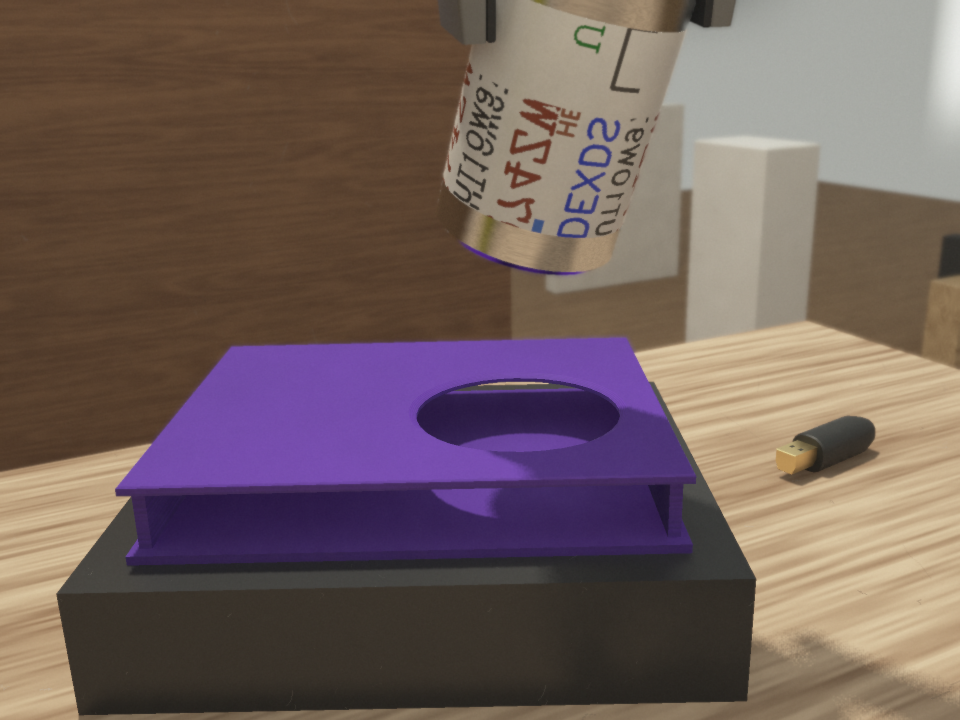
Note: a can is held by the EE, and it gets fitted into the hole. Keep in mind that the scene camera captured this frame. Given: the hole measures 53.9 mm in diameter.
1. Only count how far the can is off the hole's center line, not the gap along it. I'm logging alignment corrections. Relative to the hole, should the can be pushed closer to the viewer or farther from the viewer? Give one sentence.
It should be pushed farther from the viewer.
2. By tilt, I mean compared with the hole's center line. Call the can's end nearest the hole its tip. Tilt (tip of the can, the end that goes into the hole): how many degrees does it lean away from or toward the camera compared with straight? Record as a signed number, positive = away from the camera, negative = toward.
12°
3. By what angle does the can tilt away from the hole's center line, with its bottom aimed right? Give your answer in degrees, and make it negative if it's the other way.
-15
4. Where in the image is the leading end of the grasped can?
(523, 235)
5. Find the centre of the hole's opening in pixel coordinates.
(517, 407)
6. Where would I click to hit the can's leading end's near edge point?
(519, 269)
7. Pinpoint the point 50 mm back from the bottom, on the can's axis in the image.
(579, 30)
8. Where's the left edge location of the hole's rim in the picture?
(416, 408)
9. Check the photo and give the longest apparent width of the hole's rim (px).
203 px
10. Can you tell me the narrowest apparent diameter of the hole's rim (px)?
73 px
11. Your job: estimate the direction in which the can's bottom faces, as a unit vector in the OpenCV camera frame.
[-0.22, 0.84, 0.50]
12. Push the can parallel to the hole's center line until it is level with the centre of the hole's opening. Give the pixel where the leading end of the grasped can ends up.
(525, 414)
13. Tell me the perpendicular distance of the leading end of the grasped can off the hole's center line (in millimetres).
5.0 mm
